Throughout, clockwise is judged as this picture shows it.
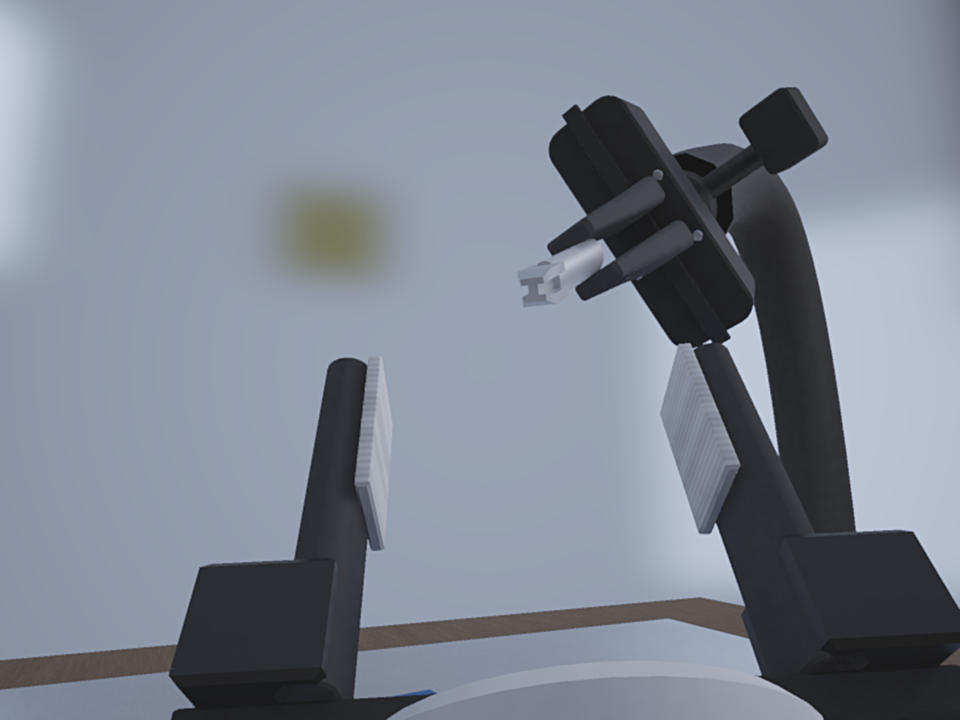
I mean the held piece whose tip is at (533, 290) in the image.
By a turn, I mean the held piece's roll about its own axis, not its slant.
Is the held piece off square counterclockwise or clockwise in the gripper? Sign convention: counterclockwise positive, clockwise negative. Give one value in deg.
-26
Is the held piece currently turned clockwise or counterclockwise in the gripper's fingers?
Clockwise
